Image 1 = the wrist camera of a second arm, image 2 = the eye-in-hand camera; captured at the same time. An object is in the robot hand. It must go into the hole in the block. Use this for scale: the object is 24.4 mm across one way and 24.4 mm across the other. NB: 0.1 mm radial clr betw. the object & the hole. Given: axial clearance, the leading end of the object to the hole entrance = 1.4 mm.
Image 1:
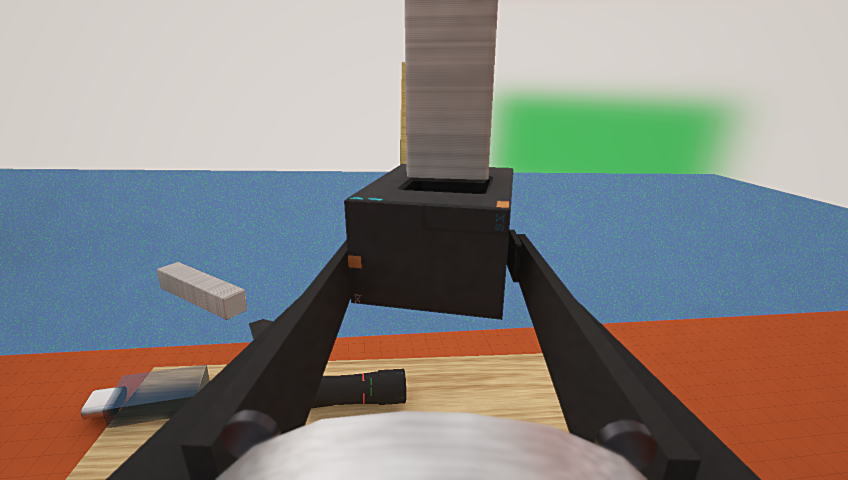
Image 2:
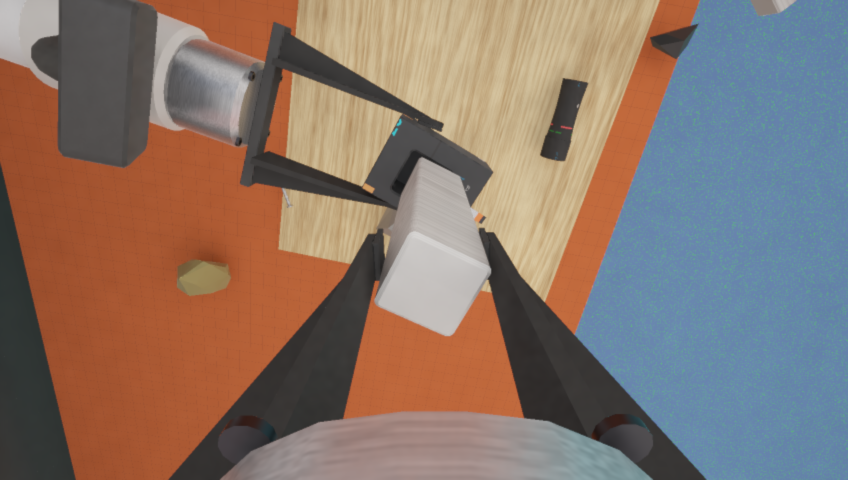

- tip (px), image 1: (450, 174)
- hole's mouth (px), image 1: (448, 182)
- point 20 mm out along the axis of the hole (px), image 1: (449, 115)
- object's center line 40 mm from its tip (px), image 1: (453, 37)
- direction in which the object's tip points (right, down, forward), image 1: [0.00, 0.94, 0.35]
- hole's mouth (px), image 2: (421, 181)
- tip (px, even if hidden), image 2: (430, 186)
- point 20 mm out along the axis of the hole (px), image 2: (420, 190)
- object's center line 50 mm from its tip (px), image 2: (430, 214)
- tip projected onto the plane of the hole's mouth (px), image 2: (430, 186)
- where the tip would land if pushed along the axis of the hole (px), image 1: (450, 178)
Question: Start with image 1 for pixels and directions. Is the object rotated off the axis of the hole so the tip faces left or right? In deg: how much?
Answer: 0.0°
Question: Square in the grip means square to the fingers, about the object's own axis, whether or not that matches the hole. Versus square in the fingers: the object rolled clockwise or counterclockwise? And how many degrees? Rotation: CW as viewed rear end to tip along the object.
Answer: clockwise, 27.7°
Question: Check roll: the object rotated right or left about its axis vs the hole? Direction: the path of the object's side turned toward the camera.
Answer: right
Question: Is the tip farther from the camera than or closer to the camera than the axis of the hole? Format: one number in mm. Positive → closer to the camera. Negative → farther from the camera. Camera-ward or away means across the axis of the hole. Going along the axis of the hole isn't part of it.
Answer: -5.4
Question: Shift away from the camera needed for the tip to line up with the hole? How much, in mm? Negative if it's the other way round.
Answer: -5.4
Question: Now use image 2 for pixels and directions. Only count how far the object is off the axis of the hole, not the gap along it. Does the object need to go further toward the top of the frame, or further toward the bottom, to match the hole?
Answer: Further toward the top
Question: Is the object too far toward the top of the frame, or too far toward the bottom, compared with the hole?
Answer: Too far toward the bottom
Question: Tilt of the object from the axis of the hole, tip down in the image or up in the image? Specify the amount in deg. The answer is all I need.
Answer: 0.0°
